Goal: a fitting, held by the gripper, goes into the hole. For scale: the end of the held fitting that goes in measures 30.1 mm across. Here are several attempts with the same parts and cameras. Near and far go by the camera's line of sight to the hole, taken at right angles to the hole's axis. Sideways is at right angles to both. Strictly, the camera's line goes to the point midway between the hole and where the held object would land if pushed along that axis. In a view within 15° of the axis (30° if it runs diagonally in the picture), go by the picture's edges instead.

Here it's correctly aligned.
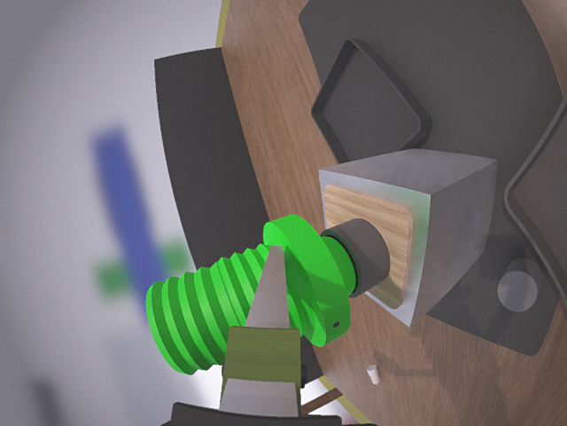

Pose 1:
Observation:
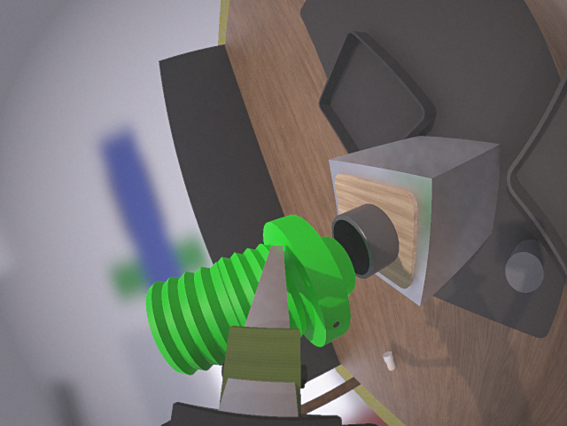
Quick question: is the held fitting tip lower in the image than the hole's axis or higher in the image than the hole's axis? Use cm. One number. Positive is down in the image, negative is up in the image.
0.46
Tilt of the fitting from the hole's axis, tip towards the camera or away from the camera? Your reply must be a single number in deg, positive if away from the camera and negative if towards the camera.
4
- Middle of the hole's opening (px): [350, 248]
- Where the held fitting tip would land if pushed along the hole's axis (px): [357, 254]

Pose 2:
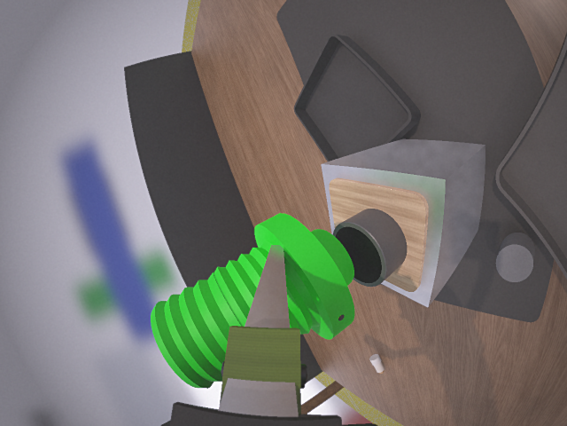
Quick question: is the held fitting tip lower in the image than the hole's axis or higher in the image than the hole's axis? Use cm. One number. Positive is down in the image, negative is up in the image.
-0.61
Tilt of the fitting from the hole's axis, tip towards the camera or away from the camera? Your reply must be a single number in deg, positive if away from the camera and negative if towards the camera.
-6
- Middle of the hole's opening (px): [356, 256]
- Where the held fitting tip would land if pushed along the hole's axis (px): [347, 247]

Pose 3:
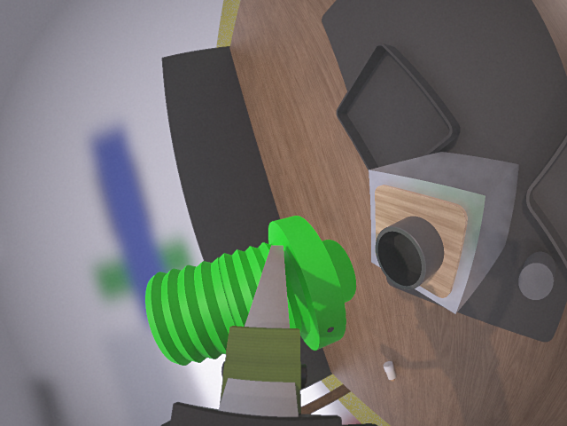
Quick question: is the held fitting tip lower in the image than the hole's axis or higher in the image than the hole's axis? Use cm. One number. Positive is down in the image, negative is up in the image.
-0.97
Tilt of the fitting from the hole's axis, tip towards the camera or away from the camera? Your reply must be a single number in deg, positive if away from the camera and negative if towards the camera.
-2
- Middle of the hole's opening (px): [398, 259]
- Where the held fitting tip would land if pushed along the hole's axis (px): [385, 245]

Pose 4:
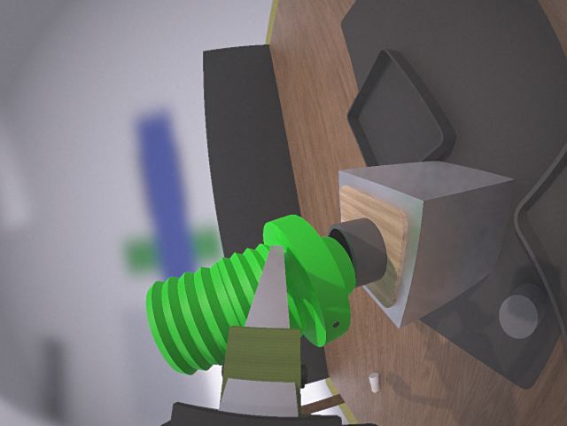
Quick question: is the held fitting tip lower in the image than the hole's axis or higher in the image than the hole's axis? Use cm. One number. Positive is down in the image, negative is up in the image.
0.35
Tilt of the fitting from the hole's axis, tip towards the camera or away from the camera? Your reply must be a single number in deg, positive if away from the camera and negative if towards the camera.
7
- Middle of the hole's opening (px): [339, 257]
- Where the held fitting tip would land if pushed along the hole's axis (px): [348, 262]

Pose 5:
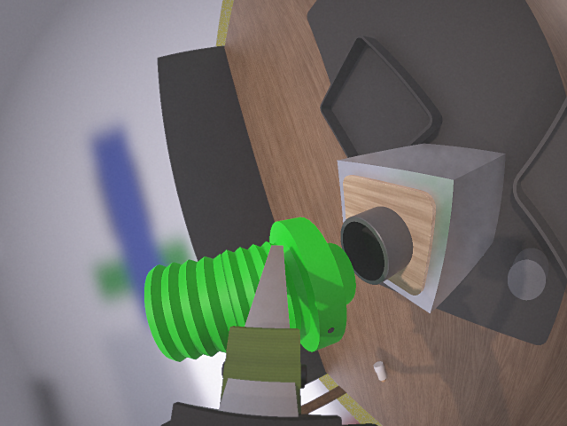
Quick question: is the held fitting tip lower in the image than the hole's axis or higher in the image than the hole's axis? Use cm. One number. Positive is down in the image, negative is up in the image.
0.41
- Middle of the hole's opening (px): [361, 252]
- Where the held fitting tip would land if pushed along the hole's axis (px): [360, 262]

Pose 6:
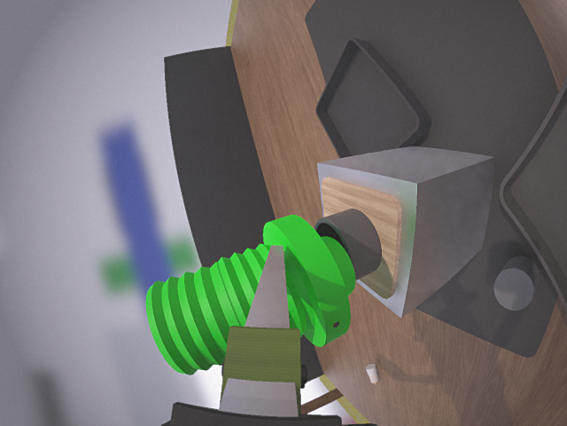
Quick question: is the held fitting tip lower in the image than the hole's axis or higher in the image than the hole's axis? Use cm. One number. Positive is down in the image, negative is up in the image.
0.67
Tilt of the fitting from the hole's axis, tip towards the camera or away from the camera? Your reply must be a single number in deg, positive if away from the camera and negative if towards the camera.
1
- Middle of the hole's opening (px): [330, 252]
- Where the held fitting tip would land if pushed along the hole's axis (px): [339, 264]

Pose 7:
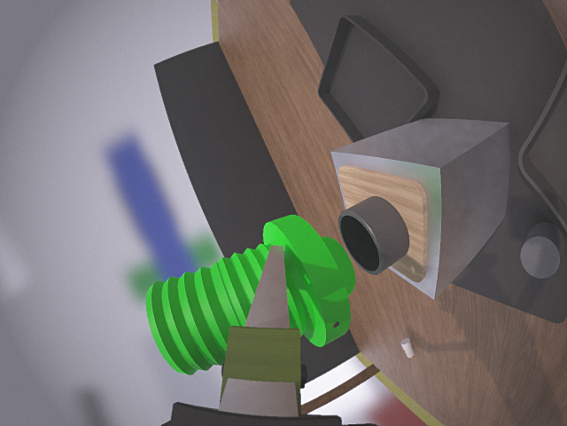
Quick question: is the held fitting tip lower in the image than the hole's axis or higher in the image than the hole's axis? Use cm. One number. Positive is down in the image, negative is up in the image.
0.34
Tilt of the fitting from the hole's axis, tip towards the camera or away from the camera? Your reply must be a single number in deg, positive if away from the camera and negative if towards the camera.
9
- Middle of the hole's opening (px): [358, 244]
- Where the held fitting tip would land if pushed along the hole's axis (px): [360, 250]
